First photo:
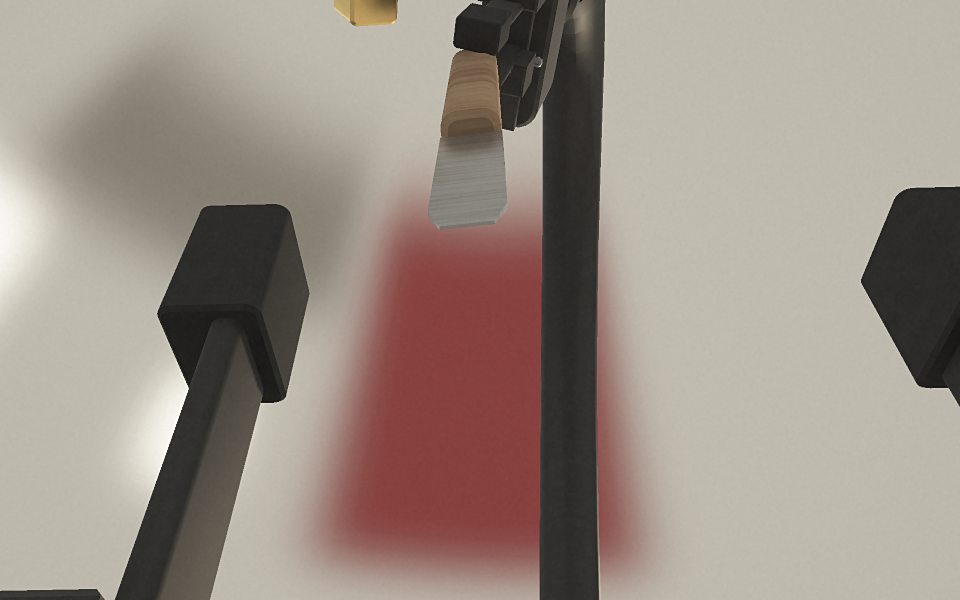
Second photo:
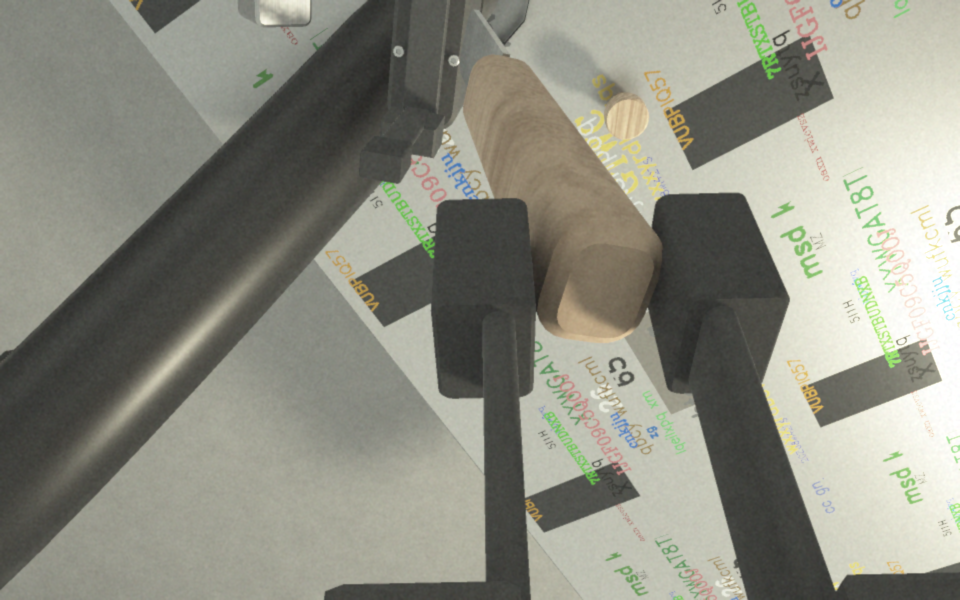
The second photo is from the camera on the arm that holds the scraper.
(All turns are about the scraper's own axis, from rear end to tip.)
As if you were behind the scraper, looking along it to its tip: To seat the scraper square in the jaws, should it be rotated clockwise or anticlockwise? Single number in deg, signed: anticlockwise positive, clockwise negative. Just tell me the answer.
15

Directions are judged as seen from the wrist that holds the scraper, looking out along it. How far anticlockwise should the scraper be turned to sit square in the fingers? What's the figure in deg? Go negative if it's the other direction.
15

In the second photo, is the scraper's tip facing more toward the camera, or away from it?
Away
